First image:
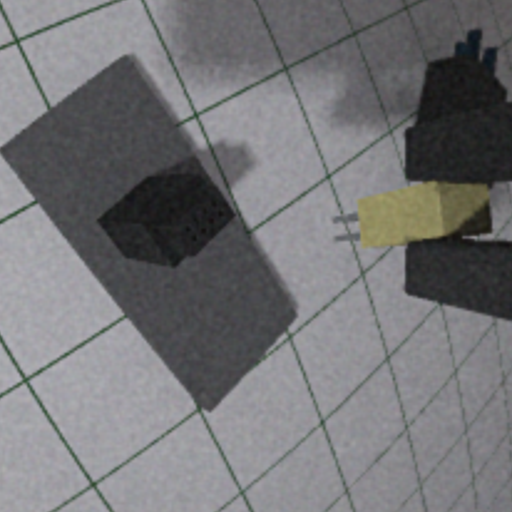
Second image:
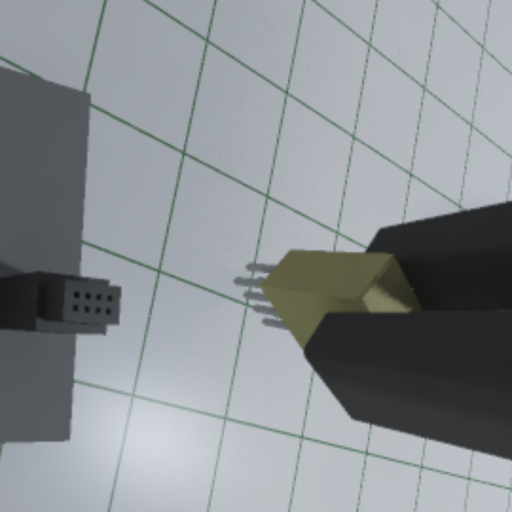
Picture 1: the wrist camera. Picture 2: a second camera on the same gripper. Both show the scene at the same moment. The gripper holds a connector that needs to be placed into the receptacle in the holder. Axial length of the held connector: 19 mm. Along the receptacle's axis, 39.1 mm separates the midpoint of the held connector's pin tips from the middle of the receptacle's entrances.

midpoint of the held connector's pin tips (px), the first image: [355, 229]
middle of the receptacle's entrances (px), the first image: [205, 221]
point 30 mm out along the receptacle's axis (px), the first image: [310, 227]
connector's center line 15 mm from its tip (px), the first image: [439, 213]
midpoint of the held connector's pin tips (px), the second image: [256, 294]
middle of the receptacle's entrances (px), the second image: [93, 303]
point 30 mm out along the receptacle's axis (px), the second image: [206, 297]
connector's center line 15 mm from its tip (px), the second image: [360, 310]
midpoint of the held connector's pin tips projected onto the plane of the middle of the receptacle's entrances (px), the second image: [92, 303]
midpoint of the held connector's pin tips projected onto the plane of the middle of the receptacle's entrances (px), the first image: [205, 220]
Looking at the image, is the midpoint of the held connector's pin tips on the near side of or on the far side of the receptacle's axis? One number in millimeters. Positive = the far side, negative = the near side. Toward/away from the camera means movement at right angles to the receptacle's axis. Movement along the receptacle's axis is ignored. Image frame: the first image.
0
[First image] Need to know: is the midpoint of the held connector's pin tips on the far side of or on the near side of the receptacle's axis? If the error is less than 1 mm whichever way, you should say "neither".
neither
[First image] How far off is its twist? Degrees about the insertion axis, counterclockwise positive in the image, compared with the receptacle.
-39
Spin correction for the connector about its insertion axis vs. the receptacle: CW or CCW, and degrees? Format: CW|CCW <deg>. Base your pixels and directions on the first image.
CCW 39
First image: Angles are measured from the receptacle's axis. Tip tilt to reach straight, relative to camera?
3° toward the camera.
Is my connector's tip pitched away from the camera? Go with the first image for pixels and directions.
Yes.
